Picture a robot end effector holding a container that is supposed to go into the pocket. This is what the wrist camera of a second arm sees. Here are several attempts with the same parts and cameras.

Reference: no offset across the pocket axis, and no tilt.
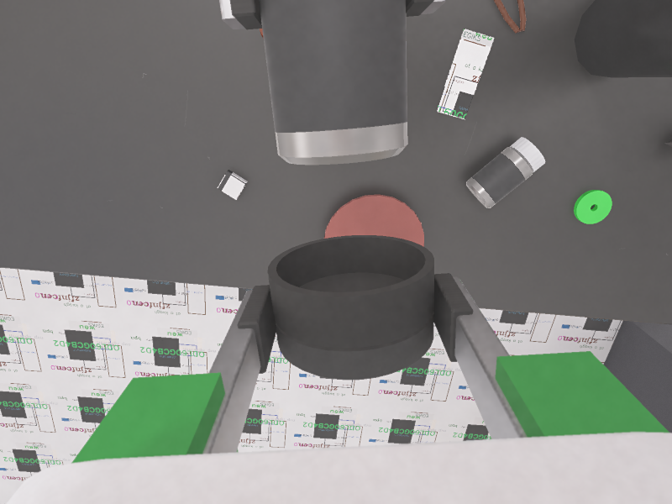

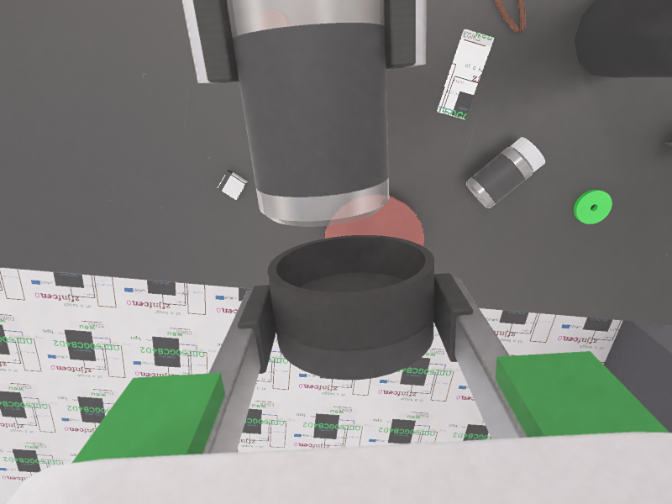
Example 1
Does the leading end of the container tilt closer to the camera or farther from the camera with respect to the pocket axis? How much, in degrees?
3 degrees farther

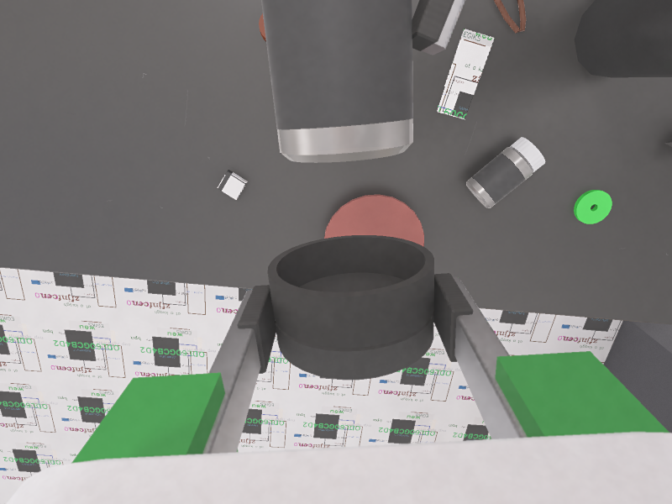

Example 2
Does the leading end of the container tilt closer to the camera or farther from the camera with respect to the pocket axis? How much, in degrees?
0 degrees
